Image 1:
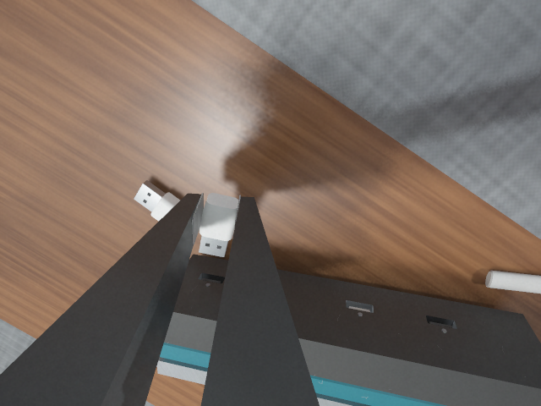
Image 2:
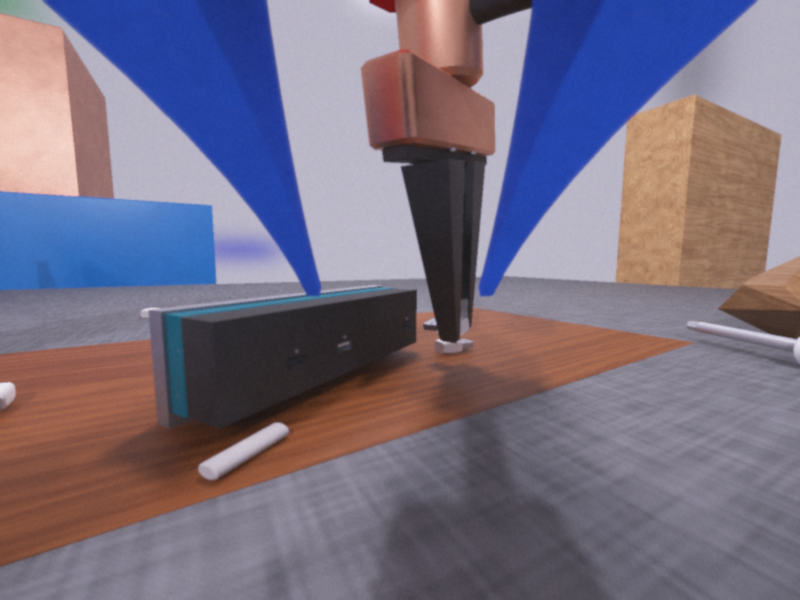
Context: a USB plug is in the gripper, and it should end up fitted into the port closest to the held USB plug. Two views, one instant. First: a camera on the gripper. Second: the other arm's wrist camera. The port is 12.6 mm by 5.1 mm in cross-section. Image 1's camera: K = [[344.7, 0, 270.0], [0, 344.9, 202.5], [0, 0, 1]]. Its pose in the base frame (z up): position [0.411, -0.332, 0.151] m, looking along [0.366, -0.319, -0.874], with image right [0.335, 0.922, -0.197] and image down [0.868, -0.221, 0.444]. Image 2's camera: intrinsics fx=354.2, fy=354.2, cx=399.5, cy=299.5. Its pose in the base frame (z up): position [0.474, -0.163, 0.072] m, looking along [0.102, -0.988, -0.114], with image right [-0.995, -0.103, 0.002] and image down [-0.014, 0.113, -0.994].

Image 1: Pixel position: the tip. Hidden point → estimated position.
(212, 252)

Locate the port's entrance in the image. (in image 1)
(211, 278)

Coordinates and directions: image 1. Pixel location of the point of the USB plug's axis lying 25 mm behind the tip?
(221, 209)

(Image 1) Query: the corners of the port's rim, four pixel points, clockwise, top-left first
(201, 272), (225, 277), (222, 283), (197, 279)

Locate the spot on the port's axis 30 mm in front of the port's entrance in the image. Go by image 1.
(211, 226)

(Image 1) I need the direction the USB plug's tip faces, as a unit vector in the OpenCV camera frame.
[-0.25, 0.81, 0.54]

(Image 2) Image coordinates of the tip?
(428, 324)

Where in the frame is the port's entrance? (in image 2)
(406, 325)

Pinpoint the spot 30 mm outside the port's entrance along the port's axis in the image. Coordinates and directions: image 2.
(443, 329)

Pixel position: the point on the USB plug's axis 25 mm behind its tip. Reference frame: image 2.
(458, 326)

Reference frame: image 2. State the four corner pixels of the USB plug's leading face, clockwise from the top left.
(422, 323), (432, 318), (433, 324), (423, 330)

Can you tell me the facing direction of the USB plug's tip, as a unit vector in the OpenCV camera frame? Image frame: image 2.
[-0.75, -0.01, 0.66]

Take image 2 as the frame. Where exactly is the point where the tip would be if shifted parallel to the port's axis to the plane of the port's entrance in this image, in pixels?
(405, 321)

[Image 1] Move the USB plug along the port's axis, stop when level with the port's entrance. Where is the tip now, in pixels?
(212, 282)

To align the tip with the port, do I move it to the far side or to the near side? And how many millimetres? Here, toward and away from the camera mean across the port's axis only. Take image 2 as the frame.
Far side, 2.2 mm

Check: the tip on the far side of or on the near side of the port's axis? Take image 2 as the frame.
Near side

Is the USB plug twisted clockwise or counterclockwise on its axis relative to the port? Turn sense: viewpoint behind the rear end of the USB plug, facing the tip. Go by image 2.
Counterclockwise

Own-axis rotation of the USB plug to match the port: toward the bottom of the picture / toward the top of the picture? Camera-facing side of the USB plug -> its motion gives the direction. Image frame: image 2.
Up

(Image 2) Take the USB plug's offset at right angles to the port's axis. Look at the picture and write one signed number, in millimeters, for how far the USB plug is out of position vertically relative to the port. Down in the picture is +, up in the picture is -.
-2.8 mm

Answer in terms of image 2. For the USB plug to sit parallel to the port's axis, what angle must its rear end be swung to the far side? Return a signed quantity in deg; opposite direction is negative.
+12
